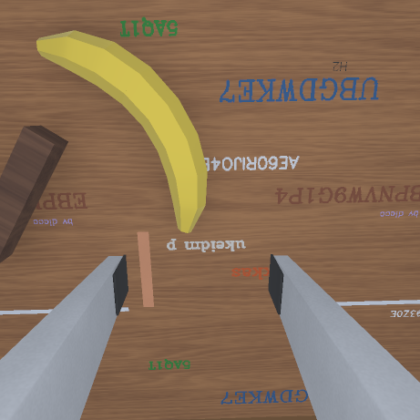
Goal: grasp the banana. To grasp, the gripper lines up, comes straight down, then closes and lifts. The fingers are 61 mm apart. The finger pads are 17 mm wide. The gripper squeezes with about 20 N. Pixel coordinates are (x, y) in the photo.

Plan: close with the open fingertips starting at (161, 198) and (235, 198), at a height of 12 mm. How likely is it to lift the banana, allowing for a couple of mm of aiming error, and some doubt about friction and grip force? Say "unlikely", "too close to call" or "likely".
too close to call
